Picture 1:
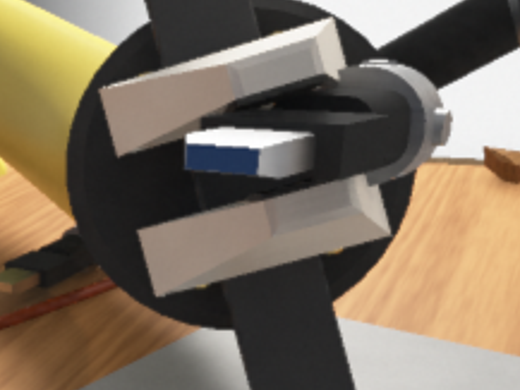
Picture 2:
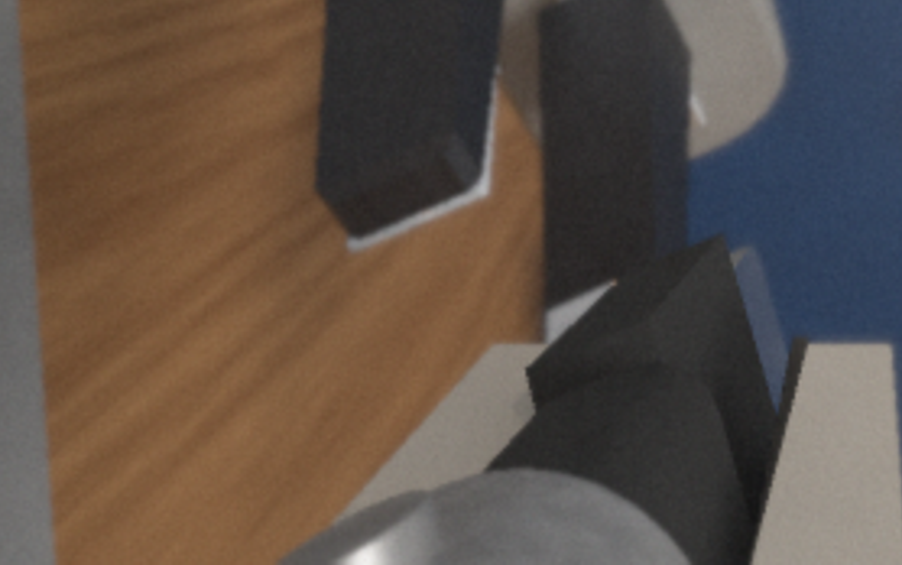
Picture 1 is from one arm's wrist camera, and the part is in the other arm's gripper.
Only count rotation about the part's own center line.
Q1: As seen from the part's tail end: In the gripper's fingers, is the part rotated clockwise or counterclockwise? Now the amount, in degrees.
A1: Counterclockwise, 20.6 degrees
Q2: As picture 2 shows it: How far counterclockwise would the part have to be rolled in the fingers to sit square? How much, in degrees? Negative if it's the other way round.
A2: -20.6
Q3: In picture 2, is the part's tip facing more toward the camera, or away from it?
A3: Away
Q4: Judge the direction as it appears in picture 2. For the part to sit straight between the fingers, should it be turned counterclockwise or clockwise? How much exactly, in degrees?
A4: Clockwise, 20.6 degrees
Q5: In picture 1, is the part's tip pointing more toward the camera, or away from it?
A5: Toward
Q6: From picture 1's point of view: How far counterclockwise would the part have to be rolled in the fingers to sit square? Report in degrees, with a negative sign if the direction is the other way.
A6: 20.6
